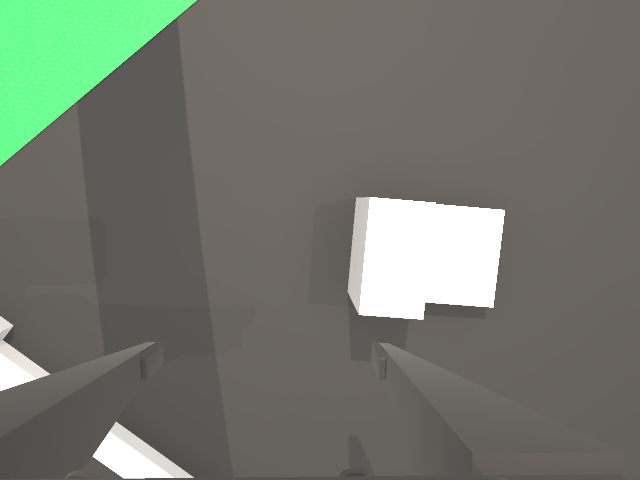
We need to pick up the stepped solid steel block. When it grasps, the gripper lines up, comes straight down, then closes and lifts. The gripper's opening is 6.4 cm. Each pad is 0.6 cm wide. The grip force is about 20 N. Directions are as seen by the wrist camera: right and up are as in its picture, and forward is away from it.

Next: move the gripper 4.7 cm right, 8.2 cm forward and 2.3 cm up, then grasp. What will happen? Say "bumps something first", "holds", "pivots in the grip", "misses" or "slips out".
holds
